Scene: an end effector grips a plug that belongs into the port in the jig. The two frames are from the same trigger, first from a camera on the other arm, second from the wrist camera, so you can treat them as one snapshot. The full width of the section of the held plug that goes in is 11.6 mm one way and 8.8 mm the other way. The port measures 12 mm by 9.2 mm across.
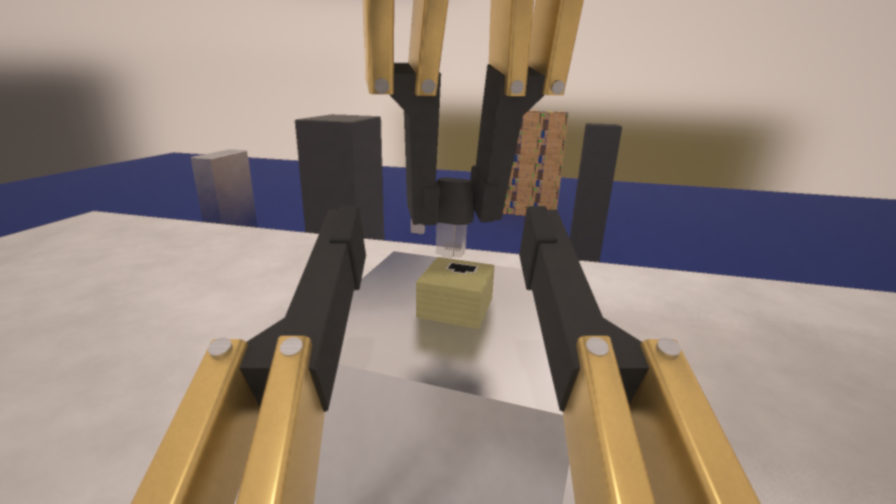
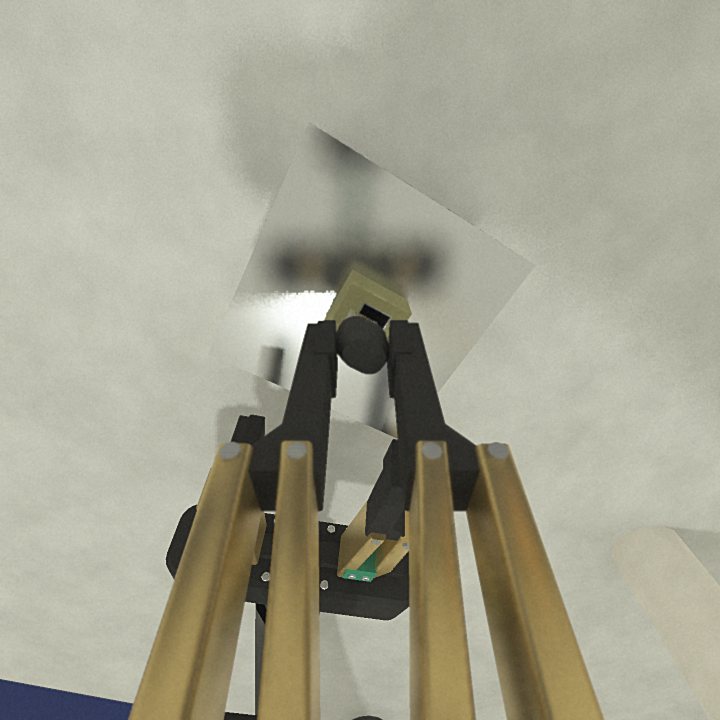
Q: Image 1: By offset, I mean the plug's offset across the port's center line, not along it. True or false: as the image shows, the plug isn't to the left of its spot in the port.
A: False

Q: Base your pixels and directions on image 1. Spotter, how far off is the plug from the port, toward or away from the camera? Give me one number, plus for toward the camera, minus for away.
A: +1 mm

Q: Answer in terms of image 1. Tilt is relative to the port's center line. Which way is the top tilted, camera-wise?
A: Away from the camera.
